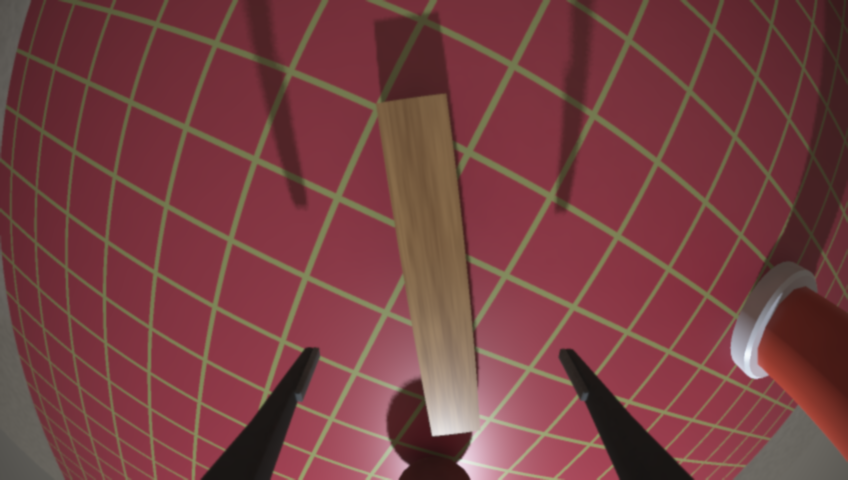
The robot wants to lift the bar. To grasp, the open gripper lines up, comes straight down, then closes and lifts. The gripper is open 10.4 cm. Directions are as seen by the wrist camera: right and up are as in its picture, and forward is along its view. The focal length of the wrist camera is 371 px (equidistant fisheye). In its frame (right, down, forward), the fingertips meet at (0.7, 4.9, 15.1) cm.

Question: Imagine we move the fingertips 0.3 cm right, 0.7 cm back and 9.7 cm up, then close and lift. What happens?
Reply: It's held firmly, and lifts cleanly.
